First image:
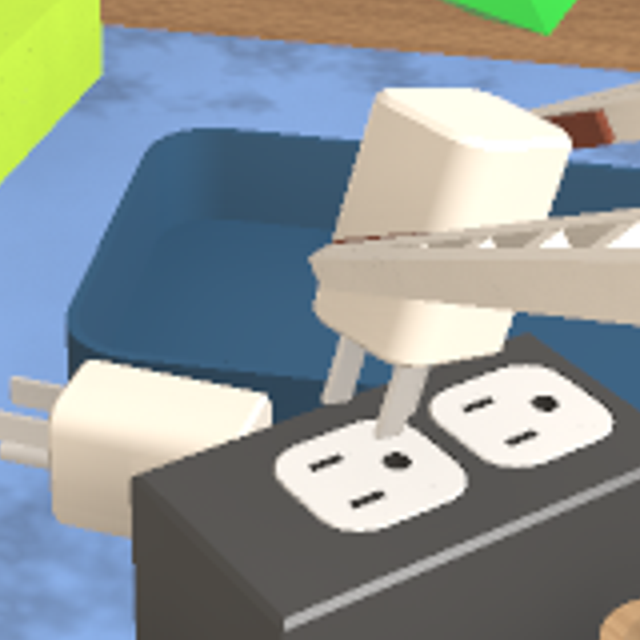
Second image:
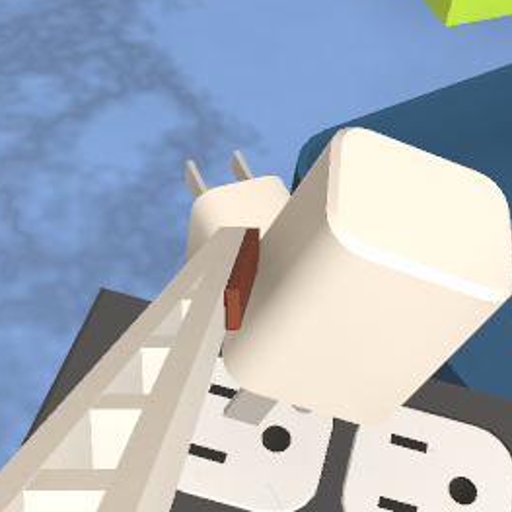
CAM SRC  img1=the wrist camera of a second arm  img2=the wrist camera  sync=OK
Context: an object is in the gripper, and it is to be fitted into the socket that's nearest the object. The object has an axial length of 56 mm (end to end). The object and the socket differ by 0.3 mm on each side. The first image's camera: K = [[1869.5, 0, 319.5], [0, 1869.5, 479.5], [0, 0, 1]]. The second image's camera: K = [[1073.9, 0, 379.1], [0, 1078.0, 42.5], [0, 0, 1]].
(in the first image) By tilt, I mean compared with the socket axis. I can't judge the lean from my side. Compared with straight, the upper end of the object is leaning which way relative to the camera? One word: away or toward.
away

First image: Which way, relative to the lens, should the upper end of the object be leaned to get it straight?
Toward the lens

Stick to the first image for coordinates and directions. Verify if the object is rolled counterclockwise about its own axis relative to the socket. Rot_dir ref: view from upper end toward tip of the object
Yes

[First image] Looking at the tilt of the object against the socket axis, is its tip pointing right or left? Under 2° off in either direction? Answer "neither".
Left

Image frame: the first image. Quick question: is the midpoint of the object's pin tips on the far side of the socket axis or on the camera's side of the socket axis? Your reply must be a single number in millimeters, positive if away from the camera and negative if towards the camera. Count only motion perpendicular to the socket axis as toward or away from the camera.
3

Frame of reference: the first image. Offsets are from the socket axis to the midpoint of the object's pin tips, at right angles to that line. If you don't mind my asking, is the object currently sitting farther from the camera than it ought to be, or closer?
farther

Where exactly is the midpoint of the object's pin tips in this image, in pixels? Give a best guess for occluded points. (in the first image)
x=379, y=415

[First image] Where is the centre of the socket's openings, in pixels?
x=369, y=471

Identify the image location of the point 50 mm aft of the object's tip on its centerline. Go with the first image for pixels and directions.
x=466, y=148

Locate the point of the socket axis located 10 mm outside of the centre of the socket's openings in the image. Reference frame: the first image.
x=372, y=425

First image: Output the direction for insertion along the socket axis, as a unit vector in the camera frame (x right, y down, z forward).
[-0.03, 0.80, 0.60]

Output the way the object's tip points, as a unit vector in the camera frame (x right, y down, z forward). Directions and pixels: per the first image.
[-0.27, 0.86, 0.43]

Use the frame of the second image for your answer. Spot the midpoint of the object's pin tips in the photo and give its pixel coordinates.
x=270, y=393

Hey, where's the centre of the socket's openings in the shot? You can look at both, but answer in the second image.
x=245, y=429

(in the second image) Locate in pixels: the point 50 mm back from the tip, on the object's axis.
x=407, y=230

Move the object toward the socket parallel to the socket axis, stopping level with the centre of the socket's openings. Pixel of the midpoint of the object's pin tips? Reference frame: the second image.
x=263, y=425

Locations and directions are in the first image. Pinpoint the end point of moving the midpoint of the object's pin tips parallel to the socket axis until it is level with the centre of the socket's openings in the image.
x=377, y=460
